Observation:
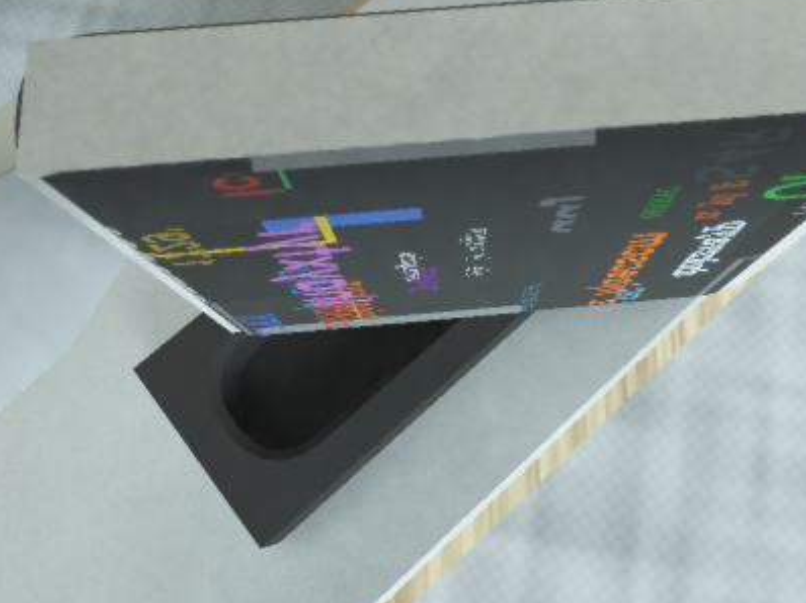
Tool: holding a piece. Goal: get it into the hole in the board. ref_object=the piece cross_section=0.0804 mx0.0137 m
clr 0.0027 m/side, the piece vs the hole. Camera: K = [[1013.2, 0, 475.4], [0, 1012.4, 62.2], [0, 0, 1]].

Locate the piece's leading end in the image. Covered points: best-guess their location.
[480, 273]

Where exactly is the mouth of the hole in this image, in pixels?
[447, 239]

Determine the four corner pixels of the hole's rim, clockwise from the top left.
[198, 373], [597, 39], [675, 117], [271, 472]

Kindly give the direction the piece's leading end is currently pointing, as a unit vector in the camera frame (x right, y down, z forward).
[-0.01, 0.40, 0.92]

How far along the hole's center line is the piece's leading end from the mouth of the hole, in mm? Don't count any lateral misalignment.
Unclear when looking along the axis: probably 0 to 13 mm. A side view would help.

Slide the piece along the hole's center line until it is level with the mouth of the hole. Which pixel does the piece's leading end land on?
[480, 274]

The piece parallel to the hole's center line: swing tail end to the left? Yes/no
yes

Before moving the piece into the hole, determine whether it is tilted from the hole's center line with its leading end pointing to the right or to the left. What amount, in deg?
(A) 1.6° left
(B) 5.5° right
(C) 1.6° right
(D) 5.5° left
A

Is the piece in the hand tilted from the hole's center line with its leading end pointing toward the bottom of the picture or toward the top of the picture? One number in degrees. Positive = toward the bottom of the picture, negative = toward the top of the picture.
1.1

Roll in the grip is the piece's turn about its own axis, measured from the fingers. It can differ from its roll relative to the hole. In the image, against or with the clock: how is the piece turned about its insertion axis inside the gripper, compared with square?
against the clock

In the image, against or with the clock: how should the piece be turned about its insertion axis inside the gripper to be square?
with the clock

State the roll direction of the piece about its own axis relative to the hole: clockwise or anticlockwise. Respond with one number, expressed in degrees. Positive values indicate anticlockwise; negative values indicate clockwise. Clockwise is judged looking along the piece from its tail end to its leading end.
-35.9

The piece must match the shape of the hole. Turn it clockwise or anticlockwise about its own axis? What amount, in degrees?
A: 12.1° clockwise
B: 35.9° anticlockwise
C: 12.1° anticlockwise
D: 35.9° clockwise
B

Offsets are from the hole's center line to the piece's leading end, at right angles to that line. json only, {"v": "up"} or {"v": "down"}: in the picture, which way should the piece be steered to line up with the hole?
{"v": "up"}

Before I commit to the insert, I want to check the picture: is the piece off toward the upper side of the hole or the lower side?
It's off toward the lower side in the picture.

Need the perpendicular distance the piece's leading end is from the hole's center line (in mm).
8
